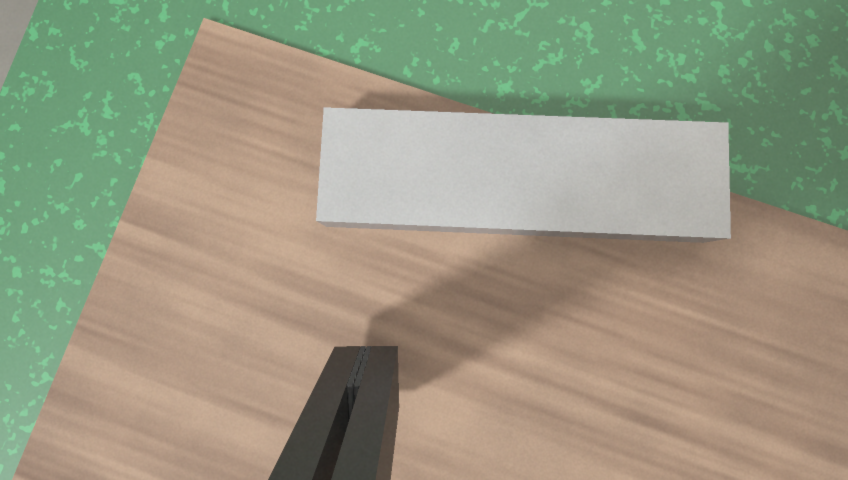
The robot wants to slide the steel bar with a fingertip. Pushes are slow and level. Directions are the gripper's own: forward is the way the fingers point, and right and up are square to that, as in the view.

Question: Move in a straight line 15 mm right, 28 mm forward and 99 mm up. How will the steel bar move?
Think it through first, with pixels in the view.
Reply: The push goes from [367, 376] to [412, 58].
In the view, it goes mostly up.
The center of mass is at [518, 176].
The push's line passes left of the center of mass.
Pushing up, left of the center of mass, turns it clockwise.
Answer: It slides, and turns clockwise by about 50° (seen from above).
